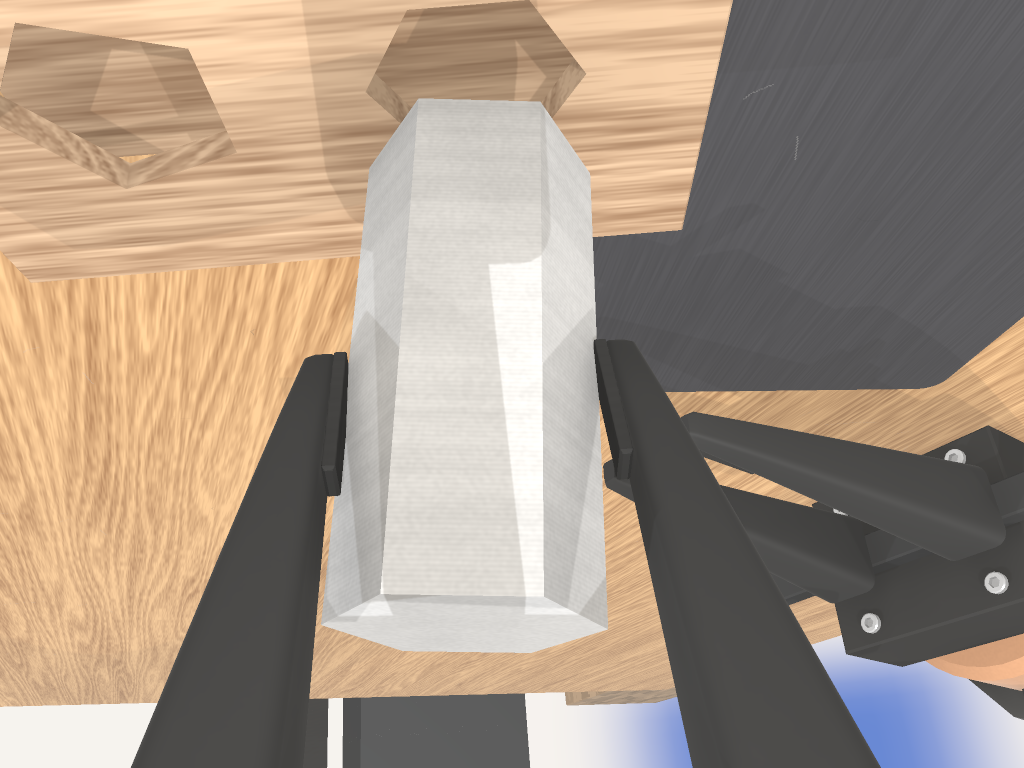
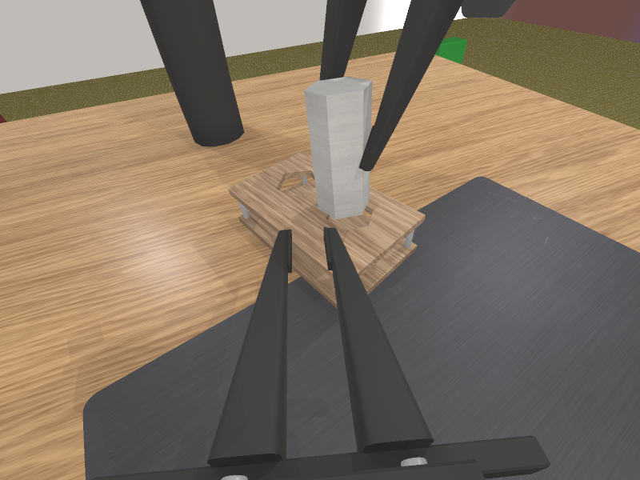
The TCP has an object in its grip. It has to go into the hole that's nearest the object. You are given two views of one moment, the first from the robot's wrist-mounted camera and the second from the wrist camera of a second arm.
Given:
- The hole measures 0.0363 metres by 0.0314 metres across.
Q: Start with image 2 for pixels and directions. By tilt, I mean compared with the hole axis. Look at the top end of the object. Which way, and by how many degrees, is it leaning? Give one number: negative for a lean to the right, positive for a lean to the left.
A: +2°
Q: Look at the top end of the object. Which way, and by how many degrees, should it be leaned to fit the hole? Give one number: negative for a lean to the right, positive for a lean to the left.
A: -2°
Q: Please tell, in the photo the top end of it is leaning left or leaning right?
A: left
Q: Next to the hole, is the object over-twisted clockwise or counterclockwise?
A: clockwise
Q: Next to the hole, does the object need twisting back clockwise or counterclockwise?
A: counterclockwise
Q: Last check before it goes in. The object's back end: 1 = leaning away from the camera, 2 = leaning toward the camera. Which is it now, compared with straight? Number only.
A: 1
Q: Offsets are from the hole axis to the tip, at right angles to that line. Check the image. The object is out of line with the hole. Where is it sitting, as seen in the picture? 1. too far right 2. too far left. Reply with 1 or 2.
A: 2
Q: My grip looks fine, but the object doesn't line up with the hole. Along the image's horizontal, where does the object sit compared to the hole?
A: To the left of it.
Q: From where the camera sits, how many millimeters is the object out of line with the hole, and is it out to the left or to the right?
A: 4.4 mm, to the left
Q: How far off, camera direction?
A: 4.0 mm too close to the camera.
